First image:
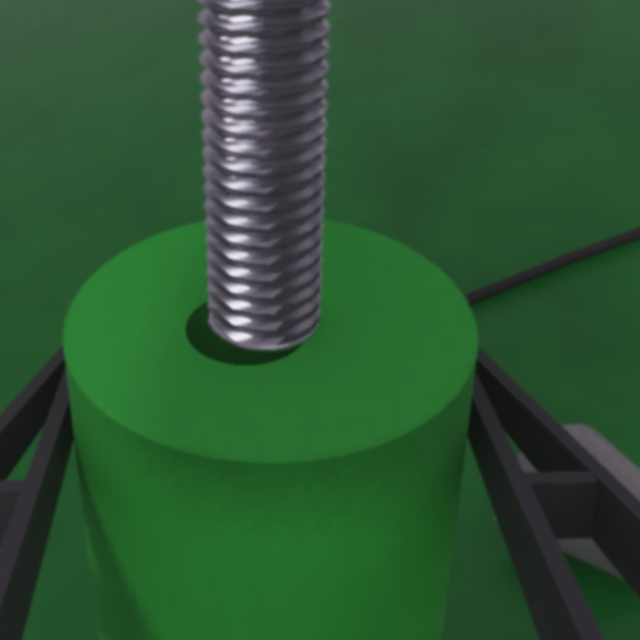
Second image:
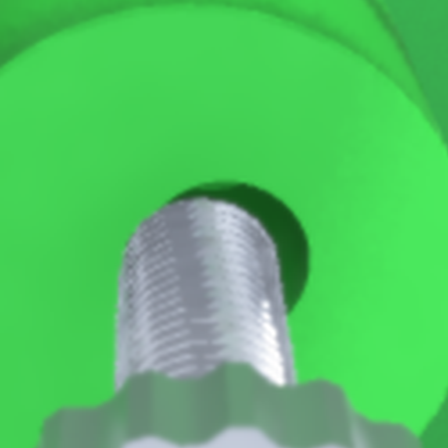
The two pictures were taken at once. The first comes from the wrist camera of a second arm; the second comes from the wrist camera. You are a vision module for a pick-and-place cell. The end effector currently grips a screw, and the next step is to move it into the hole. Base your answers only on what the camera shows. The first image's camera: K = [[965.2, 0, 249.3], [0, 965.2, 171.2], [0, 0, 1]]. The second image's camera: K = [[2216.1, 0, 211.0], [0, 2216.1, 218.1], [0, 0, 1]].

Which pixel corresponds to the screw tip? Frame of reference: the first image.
(264, 320)
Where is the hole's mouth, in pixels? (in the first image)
(246, 326)
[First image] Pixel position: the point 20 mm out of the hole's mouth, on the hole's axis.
(244, 154)
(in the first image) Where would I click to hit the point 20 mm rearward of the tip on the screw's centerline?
(264, 148)
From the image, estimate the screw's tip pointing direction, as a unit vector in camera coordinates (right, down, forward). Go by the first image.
[0.01, 0.89, 0.45]
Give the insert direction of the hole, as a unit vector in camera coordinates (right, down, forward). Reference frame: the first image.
[0.01, 0.89, 0.45]
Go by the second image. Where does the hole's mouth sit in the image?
(224, 262)
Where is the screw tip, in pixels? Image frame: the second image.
(198, 269)
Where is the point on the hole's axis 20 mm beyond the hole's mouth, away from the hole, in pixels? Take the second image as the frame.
(234, 370)
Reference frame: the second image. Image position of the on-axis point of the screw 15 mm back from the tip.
(203, 348)
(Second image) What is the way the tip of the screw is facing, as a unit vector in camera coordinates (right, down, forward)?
[-0.03, -0.34, 0.94]
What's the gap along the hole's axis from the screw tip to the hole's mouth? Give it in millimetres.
0 mm
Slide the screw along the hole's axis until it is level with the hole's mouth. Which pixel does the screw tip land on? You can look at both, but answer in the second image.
(198, 267)
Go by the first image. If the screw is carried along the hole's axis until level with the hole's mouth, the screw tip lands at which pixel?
(264, 322)
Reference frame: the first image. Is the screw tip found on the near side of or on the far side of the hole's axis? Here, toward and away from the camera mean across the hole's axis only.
far side
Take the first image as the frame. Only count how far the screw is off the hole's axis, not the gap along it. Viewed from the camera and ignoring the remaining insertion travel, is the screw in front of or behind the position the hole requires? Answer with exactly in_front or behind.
behind
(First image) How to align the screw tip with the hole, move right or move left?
left
